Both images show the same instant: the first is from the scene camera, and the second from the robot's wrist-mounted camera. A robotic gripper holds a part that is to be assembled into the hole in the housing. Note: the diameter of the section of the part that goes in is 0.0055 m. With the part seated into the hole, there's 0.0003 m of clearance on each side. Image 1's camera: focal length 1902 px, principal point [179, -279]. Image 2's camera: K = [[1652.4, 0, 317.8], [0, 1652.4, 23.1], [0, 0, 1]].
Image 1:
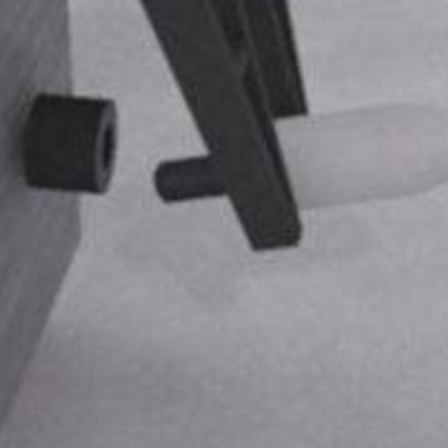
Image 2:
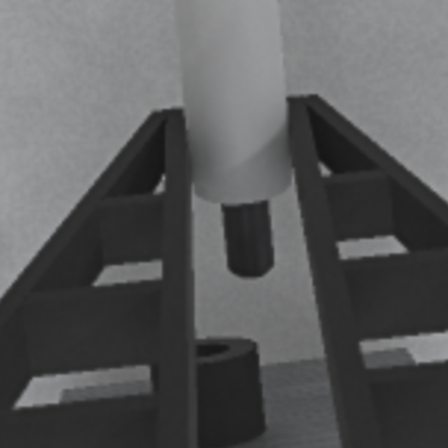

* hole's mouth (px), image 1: [106, 146]
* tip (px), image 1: [158, 183]
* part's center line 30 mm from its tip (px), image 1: [384, 152]
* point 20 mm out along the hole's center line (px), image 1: [255, 160]
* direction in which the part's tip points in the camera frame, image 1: [-0.94, 0.20, 0.27]
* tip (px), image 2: [251, 271]
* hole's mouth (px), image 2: [203, 351]
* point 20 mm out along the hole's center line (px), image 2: [185, 179]
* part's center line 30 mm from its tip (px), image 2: [227, 24]
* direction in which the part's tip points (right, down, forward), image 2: [0.08, 0.95, 0.30]
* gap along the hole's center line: 0.85 cm
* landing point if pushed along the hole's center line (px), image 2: [259, 343]
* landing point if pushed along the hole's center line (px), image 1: [95, 177]

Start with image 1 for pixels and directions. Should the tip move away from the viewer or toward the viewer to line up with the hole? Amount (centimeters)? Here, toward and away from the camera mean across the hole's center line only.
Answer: away, 0.51 cm

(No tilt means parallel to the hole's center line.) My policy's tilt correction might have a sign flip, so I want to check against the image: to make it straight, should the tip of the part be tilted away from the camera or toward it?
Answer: The tip should be tilted toward the camera.

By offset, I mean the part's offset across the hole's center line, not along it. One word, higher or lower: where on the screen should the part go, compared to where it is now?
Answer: higher

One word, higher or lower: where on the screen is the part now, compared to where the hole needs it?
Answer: lower
